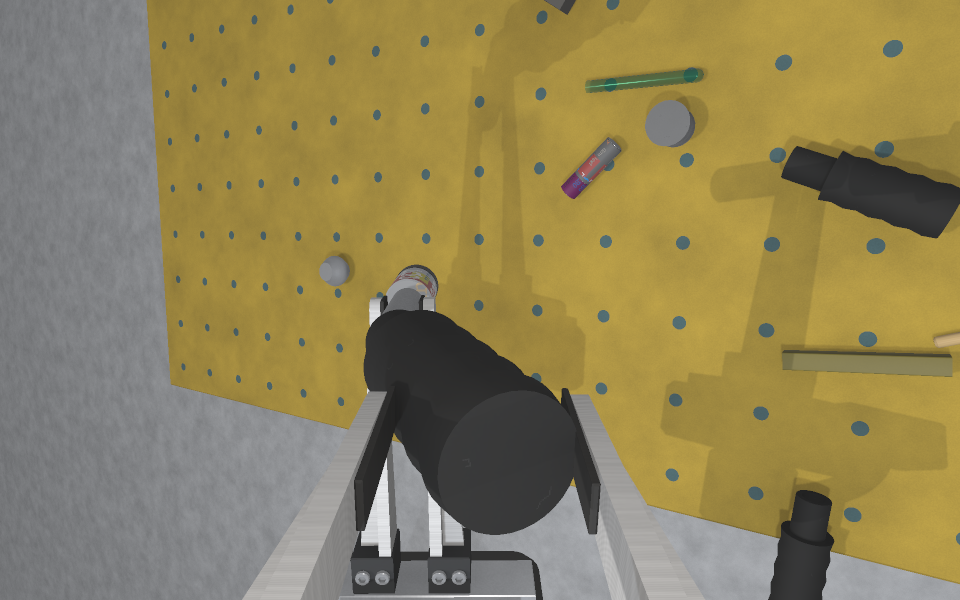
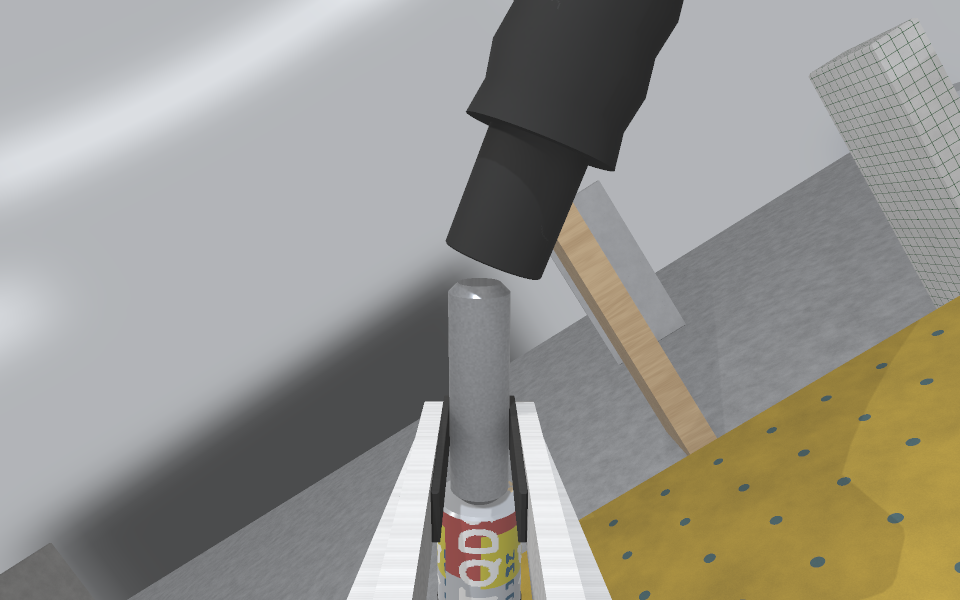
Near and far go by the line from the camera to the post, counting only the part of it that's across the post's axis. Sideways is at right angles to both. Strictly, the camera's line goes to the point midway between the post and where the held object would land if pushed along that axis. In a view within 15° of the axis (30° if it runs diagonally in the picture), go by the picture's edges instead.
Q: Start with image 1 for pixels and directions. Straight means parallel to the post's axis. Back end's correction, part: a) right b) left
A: b

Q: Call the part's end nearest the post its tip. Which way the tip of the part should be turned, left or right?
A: It should be turned to the right.

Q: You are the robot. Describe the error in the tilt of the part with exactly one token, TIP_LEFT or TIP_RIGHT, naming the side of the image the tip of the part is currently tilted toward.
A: TIP_LEFT

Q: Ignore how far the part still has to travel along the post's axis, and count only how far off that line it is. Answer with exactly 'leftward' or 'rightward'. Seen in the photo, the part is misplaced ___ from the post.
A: rightward

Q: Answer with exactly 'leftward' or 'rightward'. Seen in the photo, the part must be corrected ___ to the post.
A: leftward

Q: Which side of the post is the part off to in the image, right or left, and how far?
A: Right, 2.5 mm

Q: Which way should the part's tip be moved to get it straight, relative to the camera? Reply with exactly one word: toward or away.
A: toward
